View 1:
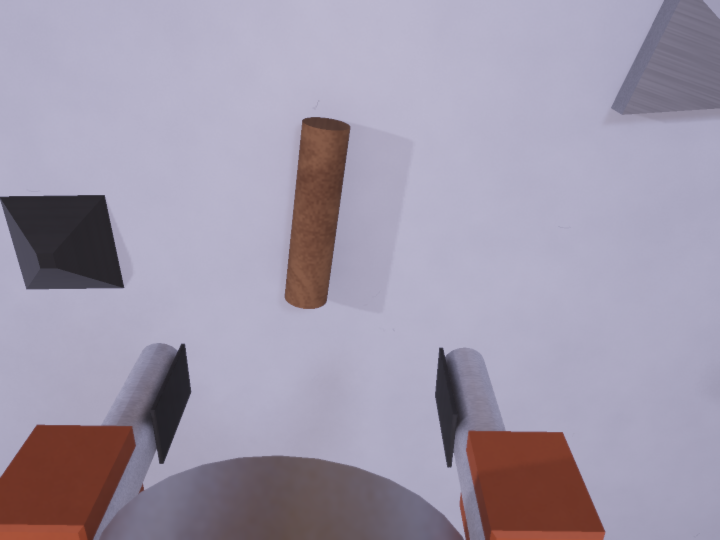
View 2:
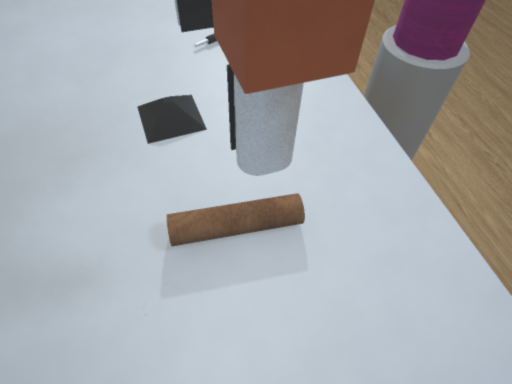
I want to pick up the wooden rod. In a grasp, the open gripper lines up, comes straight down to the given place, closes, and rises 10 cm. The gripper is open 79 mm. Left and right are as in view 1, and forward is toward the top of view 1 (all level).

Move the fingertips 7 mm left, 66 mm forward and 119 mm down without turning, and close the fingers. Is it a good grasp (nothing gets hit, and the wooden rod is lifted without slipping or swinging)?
No.

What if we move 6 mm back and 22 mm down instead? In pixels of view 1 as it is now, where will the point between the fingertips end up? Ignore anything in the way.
[317, 347]

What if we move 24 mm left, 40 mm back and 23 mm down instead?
[257, 421]

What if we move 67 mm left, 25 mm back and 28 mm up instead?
[81, 497]

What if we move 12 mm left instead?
[275, 370]

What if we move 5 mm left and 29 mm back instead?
[301, 440]

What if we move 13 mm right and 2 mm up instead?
[354, 373]

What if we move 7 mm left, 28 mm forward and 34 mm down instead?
[295, 245]
